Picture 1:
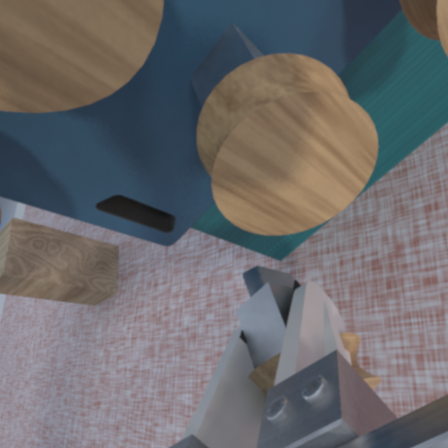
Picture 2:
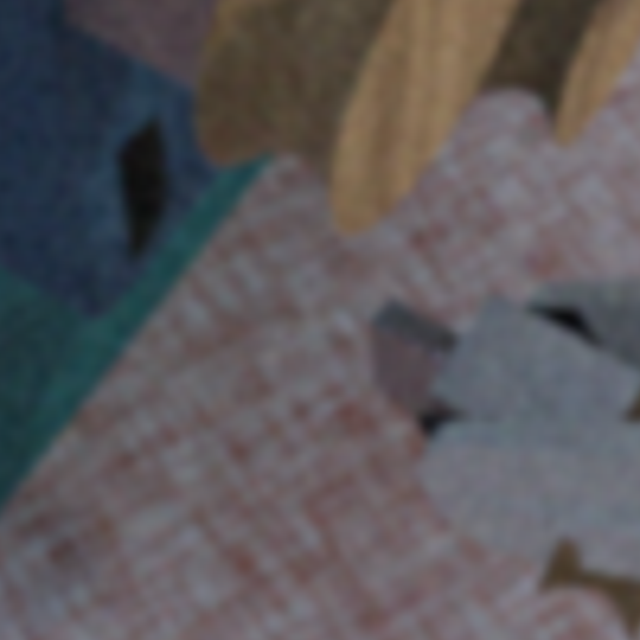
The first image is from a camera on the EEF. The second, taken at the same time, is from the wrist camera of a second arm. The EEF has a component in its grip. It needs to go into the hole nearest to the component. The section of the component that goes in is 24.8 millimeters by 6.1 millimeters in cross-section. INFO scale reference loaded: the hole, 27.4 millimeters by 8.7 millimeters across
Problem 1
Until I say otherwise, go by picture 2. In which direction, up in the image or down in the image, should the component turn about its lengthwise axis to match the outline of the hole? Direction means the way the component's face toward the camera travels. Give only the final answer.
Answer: up

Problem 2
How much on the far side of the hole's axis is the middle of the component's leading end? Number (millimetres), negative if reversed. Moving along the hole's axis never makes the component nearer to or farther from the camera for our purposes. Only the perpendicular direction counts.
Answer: 42

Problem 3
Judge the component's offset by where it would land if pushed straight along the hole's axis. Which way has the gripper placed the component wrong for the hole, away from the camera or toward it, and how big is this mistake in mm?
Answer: Away from the camera, 42 mm.

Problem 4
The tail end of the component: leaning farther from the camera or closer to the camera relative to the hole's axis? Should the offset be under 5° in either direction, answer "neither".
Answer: neither
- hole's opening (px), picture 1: [141, 214]
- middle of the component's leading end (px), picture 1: [270, 274]
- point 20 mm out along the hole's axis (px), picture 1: [150, 258]
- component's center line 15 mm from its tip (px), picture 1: [283, 307]
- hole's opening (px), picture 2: [145, 186]
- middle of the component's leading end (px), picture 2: [380, 339]
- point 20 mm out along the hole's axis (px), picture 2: [278, 261]
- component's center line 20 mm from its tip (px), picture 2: [501, 407]
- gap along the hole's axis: 27 mm
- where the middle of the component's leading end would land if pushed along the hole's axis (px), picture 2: [223, 250]
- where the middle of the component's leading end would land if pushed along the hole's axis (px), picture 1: [249, 222]
